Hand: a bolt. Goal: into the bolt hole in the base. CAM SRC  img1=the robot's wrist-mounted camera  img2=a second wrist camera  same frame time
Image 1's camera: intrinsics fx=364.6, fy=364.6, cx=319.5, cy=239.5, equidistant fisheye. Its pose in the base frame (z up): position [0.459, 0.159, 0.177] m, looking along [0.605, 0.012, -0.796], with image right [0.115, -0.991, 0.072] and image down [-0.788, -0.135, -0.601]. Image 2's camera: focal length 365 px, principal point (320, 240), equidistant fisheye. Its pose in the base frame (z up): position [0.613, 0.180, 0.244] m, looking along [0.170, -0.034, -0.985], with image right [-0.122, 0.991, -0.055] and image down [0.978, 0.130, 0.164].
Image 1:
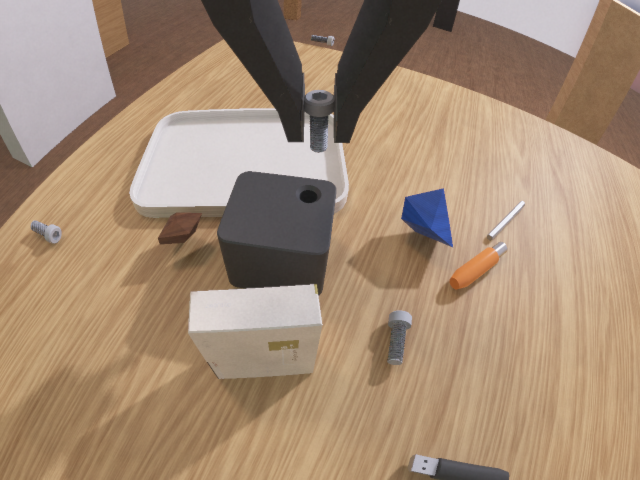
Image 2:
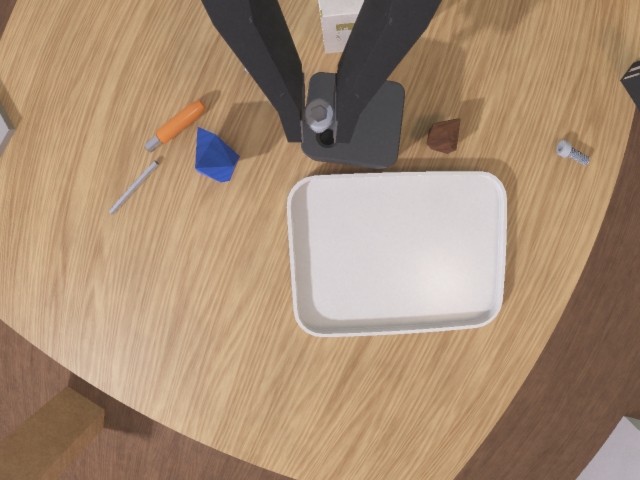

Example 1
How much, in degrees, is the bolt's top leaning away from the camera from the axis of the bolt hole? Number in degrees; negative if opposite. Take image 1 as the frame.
-1
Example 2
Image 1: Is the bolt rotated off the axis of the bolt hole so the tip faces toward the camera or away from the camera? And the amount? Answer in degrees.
Away, 1°
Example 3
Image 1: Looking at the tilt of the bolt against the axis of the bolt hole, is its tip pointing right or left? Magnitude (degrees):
Right, 3°
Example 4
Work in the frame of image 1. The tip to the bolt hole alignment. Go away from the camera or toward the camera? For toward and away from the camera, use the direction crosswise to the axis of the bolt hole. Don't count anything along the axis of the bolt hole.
Away
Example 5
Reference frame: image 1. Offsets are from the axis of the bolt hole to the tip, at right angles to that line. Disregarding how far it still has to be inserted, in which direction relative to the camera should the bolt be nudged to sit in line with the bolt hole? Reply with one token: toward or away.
away
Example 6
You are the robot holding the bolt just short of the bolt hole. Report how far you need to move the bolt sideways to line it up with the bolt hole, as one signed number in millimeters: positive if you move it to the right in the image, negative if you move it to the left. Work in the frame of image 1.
-3 mm
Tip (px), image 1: (318, 147)
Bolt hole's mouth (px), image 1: (308, 193)
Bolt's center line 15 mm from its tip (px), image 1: (319, 120)
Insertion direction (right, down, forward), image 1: [-0.07, 0.60, 0.80]
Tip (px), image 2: (318, 124)
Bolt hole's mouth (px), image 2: (327, 136)
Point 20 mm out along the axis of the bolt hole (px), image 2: (326, 131)
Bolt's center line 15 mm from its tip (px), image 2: (319, 118)
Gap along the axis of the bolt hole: 32 mm
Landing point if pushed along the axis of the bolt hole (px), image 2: (322, 133)
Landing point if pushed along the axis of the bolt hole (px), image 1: (314, 196)
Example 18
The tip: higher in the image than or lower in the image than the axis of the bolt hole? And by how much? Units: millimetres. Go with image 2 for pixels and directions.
Higher, 2 mm
